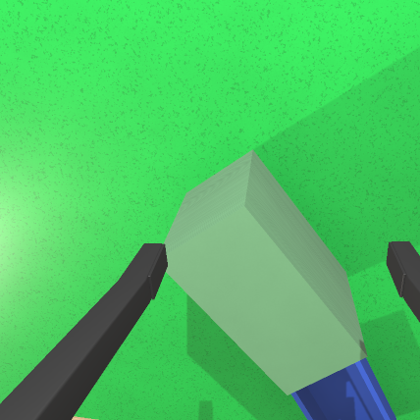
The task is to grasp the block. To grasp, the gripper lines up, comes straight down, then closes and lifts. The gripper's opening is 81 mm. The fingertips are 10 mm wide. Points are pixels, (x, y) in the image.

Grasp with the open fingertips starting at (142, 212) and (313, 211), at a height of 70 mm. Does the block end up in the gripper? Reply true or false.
false
